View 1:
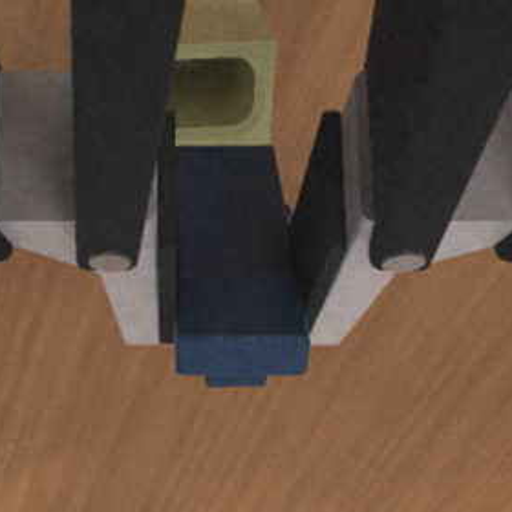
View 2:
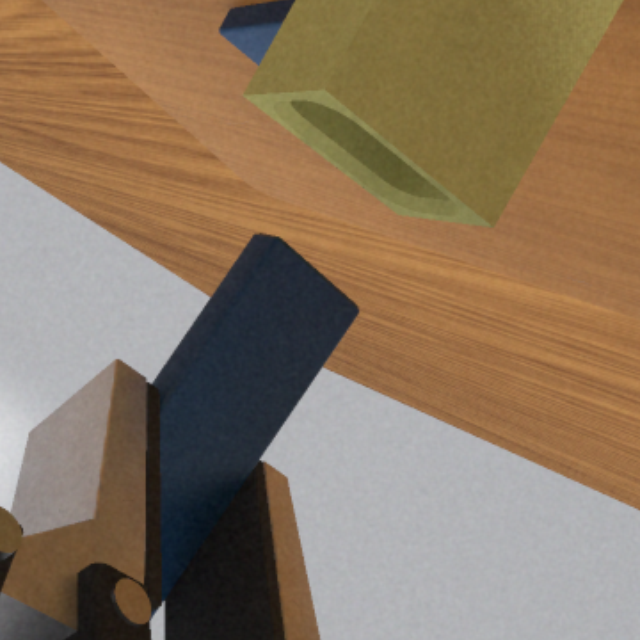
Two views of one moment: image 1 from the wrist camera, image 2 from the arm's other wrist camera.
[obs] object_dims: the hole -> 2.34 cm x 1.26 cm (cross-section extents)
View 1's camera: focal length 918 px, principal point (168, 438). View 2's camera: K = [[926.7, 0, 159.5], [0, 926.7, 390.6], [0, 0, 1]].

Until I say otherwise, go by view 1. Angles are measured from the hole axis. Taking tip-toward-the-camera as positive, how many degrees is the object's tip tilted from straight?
-2.2 degrees
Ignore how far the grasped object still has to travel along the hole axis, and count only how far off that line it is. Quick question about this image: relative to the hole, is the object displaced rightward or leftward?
It's displaced rightward.
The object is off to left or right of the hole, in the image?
Right
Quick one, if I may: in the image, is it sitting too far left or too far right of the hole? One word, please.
right
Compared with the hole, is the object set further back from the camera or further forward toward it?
Further back
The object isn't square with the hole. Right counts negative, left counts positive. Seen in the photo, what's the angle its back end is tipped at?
5.6°
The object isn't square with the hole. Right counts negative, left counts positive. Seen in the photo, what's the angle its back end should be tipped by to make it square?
-5.6°
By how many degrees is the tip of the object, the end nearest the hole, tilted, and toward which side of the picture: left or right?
5.6° to the right
